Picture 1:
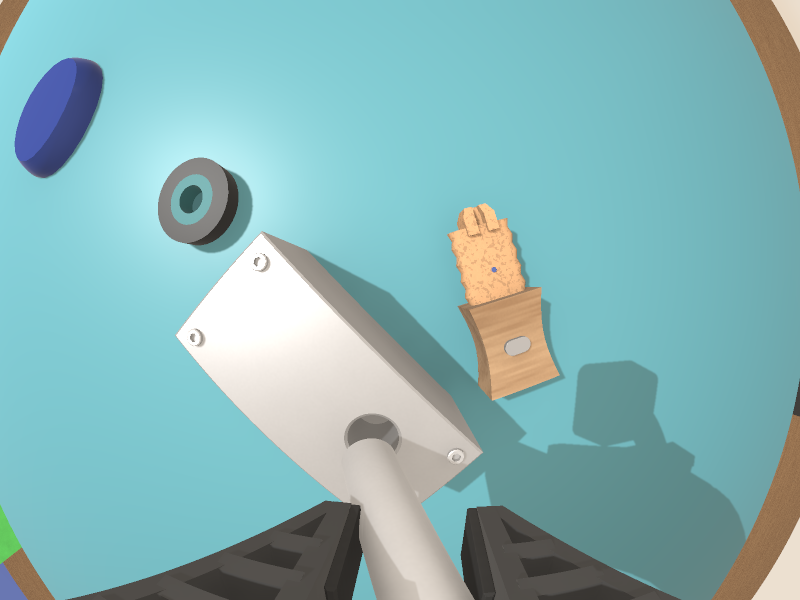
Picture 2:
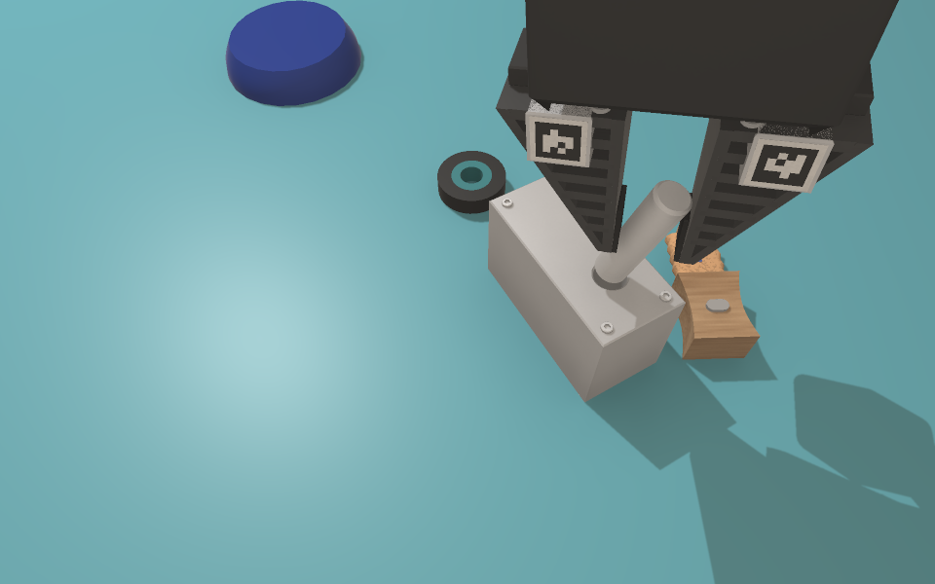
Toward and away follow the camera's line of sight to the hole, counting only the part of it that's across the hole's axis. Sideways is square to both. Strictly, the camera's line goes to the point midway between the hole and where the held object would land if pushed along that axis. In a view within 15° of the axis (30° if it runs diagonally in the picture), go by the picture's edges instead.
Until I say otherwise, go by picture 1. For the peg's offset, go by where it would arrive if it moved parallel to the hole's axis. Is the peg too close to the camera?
No.
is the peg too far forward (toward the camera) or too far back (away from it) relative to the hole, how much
too far back, 2 mm
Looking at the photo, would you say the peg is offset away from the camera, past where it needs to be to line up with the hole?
Yes
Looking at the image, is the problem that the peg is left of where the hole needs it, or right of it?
It's left of it.
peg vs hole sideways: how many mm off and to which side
1 mm, left
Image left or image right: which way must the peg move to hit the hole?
Image right
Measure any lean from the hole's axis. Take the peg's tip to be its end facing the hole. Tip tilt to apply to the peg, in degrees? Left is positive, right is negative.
-14°
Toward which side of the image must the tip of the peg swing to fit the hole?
Right
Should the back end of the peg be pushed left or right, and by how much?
Left, 14°
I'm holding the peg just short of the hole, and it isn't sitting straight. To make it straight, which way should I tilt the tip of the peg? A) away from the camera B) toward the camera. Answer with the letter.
A
